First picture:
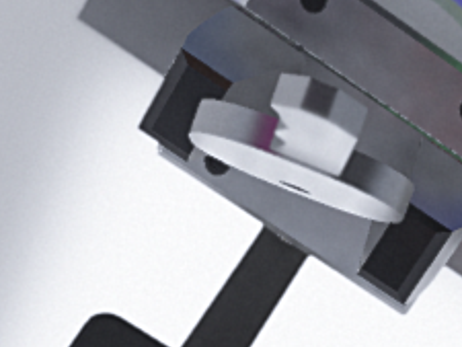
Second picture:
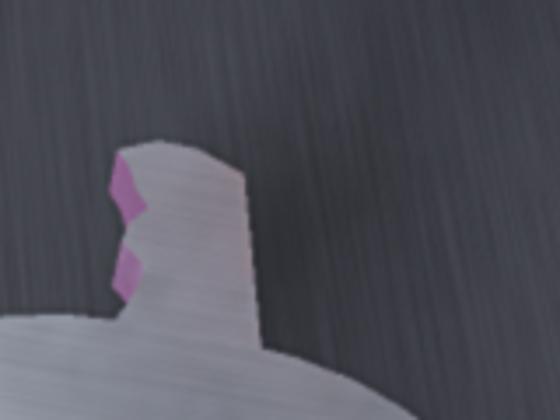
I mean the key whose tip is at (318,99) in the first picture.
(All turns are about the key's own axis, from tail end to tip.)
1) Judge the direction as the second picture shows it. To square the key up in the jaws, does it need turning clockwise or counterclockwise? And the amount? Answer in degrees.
Counterclockwise, 12°
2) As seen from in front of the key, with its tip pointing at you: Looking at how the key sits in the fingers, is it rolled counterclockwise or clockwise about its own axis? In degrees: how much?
Counterclockwise, 12°
